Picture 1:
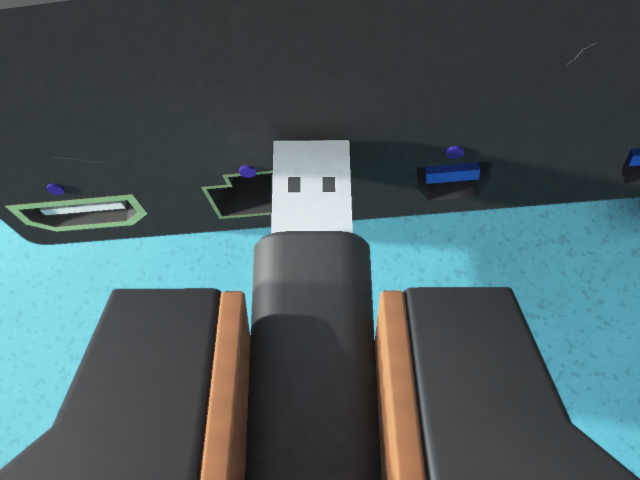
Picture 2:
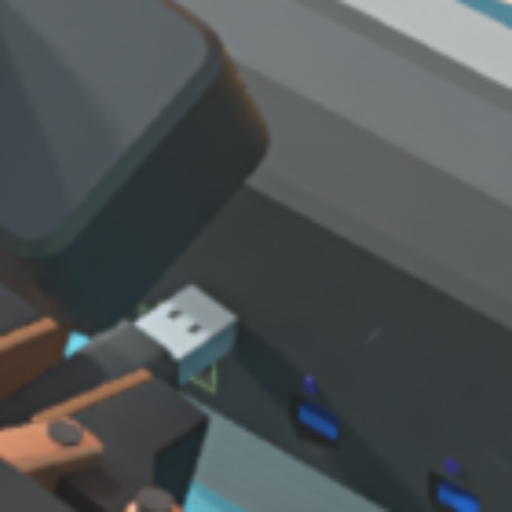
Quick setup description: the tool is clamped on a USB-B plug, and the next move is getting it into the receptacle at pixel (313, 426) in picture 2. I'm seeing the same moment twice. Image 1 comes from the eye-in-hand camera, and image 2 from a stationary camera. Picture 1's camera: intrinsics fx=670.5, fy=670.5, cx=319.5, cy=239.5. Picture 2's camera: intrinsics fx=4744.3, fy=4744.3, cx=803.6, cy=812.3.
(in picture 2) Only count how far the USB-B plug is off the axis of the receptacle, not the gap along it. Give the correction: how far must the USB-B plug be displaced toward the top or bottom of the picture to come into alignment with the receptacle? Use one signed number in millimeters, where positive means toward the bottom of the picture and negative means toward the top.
+18.5 mm

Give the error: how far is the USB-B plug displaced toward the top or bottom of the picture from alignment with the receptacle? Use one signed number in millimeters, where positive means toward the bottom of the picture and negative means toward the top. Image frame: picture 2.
-18.5 mm

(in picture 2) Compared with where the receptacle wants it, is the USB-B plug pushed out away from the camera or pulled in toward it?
Pushed out

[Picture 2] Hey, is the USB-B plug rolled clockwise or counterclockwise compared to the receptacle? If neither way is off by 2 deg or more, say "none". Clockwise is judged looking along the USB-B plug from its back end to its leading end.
clockwise
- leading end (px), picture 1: (311, 158)
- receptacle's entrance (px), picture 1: (453, 182)
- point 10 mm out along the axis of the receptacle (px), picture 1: (462, 256)
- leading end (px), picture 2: (213, 320)
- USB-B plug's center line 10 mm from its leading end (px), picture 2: (159, 357)
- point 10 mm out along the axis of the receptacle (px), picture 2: (260, 464)
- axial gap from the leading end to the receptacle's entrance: 1.2 mm
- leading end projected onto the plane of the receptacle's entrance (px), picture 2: (220, 316)
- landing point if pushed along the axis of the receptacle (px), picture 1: (311, 148)

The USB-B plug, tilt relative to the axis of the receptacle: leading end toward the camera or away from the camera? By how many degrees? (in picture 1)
0 deg

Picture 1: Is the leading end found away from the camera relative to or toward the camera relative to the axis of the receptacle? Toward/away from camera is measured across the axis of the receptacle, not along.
toward

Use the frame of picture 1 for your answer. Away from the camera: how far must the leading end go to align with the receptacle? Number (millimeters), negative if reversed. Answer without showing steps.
+9.4
